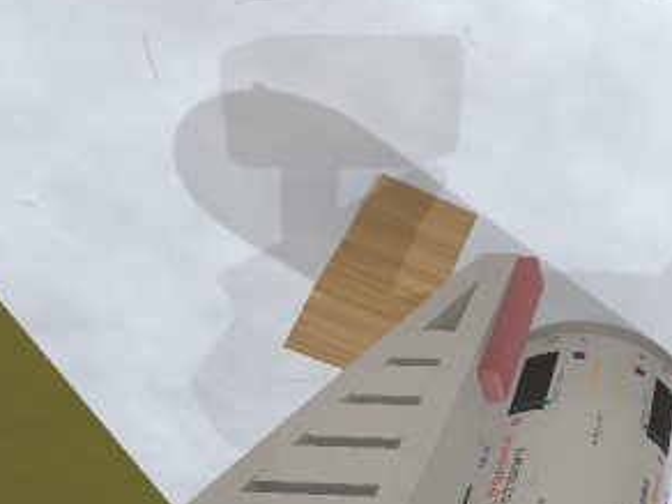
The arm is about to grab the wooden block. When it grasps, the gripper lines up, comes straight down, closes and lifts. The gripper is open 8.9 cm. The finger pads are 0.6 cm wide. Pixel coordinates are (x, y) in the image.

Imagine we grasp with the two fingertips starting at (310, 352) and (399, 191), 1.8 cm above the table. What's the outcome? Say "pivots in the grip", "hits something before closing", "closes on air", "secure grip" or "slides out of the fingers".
secure grip
